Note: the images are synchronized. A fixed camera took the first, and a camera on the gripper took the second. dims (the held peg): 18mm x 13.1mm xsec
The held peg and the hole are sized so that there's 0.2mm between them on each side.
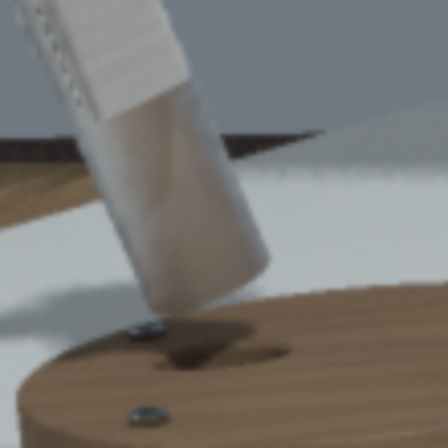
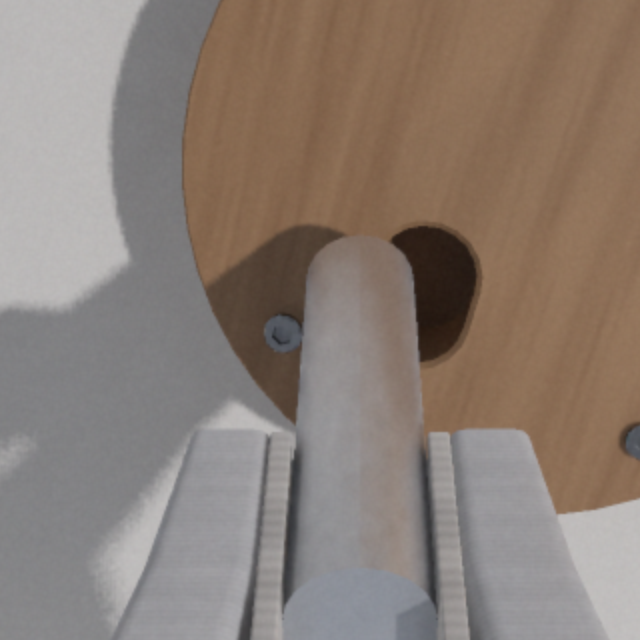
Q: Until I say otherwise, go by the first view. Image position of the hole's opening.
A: (220, 355)
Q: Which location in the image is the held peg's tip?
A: (210, 281)
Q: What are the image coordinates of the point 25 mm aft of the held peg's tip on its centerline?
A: (142, 123)
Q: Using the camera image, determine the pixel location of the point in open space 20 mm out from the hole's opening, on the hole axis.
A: (205, 209)
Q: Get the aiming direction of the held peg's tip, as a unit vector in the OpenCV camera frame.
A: [0.36, 0.88, 0.32]
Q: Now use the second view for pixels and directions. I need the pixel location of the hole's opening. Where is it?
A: (419, 297)
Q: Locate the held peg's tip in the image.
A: (359, 300)
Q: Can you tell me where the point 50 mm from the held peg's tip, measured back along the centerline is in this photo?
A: (359, 594)
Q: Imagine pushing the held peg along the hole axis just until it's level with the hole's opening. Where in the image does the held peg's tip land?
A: (369, 285)
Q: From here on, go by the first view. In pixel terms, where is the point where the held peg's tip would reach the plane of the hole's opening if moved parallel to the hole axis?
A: (216, 345)
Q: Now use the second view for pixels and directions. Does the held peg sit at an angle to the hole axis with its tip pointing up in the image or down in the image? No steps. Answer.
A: Up
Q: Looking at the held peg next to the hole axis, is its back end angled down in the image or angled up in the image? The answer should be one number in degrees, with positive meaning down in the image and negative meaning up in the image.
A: 19
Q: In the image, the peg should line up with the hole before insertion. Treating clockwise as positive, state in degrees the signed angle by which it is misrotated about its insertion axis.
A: -14°
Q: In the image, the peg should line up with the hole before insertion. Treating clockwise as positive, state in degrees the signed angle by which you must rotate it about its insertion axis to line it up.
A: +14°
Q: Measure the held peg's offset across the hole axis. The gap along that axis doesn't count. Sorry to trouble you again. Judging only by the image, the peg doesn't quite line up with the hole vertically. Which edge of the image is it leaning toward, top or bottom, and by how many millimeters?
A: Top, 1.4 mm
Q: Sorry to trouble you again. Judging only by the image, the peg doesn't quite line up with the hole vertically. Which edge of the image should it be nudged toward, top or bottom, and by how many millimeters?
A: Bottom, 1.4 mm
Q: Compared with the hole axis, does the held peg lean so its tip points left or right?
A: Left
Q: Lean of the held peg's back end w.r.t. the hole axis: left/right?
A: Right
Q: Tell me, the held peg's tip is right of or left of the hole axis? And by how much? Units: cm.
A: Left, 0.65 cm
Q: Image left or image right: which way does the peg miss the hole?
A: Image left
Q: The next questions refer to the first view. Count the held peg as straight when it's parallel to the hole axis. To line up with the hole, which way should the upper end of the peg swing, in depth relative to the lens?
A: Away from the lens
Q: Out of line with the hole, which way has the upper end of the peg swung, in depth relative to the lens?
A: Toward the lens
